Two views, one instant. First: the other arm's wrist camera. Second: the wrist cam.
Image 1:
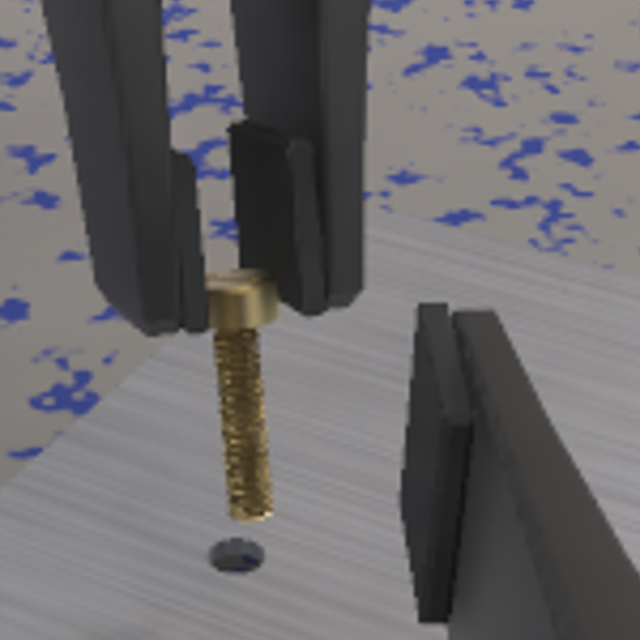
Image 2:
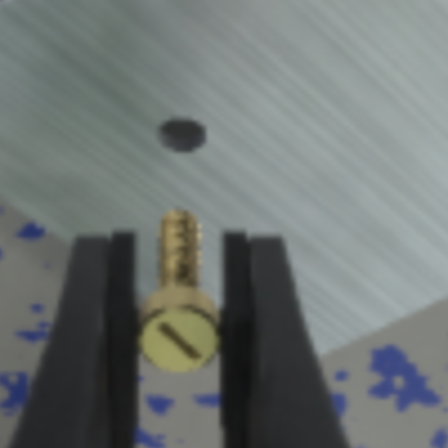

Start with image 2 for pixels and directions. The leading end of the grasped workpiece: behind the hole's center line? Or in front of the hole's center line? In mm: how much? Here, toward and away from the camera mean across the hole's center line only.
4.8 mm behind

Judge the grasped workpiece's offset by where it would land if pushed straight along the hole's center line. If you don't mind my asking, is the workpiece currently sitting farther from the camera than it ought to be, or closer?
farther

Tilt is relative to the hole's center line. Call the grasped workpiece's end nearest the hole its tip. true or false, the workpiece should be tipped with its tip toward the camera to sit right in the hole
true

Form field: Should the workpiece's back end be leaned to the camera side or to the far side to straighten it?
The back end should be leaned 19° to the far side.
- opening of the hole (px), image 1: [236, 556]
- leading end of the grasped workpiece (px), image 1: [251, 514]
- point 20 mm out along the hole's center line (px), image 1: [232, 365]
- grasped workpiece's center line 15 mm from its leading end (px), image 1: [236, 342]
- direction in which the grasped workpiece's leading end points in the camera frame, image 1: [0.10, 0.95, 0.29]
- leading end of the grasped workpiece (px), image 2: [179, 224]
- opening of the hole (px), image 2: [181, 135]
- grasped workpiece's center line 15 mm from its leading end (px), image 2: [179, 308]
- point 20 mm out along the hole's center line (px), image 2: [176, 289]
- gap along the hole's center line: 8.0 mm
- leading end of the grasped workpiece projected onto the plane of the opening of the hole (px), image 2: [181, 166]
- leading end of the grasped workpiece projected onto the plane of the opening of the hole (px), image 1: [252, 588]

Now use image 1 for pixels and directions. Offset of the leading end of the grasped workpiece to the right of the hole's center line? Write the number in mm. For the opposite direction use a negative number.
1.3
